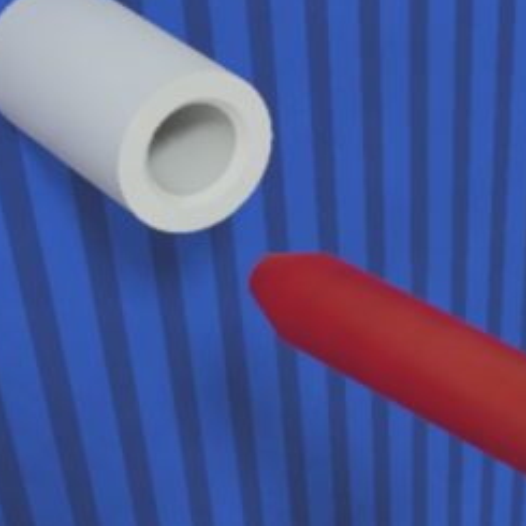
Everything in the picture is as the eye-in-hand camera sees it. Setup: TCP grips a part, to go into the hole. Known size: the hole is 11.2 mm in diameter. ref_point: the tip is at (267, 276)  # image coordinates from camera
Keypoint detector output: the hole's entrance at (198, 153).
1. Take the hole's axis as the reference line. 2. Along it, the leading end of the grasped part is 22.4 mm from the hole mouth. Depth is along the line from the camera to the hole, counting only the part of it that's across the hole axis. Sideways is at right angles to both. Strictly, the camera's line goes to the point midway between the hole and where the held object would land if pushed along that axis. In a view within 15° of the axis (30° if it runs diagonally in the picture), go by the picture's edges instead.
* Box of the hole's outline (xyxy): [152, 106, 241, 199]
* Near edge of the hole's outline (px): (164, 128)
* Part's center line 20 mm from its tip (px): (418, 356)
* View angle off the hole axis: 41°
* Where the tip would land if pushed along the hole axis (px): (144, 186)

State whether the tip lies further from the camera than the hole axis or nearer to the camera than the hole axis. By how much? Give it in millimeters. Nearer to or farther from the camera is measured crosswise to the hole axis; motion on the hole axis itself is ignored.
3.1 mm nearer

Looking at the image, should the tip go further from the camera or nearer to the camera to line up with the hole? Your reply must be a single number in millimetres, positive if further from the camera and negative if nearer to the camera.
3.1

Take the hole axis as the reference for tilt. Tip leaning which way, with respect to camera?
Toward the camera.
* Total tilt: 8°
